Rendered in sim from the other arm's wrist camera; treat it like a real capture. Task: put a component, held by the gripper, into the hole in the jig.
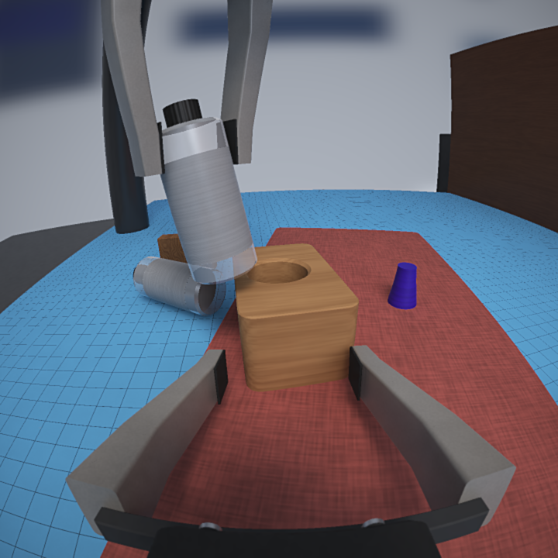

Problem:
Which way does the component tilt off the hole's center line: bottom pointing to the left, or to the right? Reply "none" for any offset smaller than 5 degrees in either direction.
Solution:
right

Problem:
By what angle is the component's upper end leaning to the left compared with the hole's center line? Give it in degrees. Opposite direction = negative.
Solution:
+10.8

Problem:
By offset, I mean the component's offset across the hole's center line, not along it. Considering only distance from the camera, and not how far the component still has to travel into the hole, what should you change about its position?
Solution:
Move it farther from the camera

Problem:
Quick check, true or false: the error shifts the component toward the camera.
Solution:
True
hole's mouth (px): [277, 269]
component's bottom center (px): [225, 270]
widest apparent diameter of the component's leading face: 59 px
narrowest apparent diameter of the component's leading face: 20 px
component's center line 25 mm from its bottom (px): [212, 227]
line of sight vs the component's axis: 70.6 degrees
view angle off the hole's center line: 67.9 degrees
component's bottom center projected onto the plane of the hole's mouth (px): [227, 287]
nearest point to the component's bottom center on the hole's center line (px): [276, 254]
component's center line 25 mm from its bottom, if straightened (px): [221, 225]
